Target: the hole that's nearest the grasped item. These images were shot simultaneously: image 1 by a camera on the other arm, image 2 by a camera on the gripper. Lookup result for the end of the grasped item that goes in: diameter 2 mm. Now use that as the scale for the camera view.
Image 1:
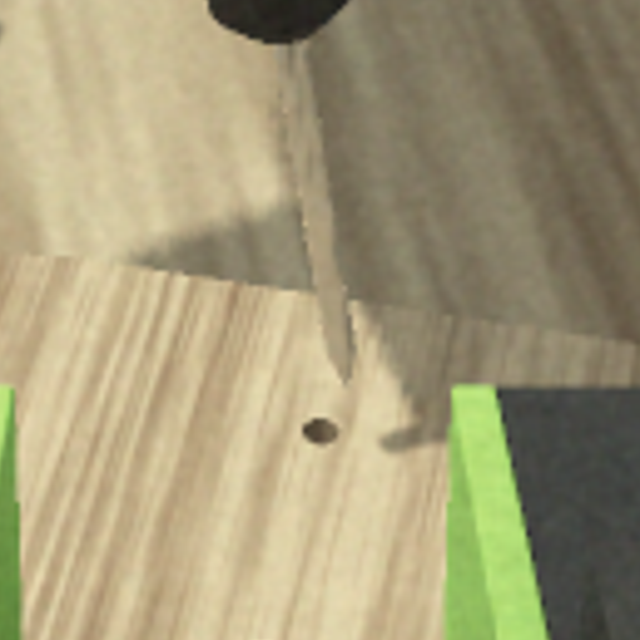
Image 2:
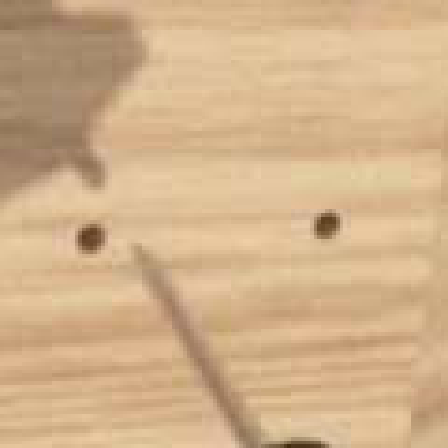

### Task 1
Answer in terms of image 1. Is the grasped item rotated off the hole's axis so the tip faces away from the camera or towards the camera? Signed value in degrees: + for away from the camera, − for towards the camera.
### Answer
-3.2

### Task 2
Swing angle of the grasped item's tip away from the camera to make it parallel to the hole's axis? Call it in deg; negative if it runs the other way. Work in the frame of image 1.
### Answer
3.2

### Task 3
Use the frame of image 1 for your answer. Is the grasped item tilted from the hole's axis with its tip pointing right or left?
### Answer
right

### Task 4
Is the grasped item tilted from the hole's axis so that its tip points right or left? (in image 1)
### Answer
right

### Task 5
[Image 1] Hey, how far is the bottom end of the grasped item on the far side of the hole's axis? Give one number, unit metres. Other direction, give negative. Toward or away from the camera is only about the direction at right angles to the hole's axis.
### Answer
-0.0015
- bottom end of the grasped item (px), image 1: [347, 386]
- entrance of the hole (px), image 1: [320, 431]
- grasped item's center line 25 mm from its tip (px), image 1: [295, 84]
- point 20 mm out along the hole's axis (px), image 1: [334, 214]
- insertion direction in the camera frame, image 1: [-0.02, 0.72, 0.69]
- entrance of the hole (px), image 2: [91, 239]
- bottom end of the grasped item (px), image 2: [134, 243]
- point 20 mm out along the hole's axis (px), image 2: [186, 335]
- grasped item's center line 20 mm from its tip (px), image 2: [222, 391]
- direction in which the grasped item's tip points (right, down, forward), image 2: [-0.41, -0.52, 0.75]
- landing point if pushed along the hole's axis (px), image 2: [107, 217]
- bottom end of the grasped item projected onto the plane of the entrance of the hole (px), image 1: [342, 448]

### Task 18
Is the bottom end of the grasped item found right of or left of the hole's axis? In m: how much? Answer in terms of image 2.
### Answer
right, 0.0015 m

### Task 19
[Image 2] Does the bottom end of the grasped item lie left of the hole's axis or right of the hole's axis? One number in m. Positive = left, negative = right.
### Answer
-0.0015
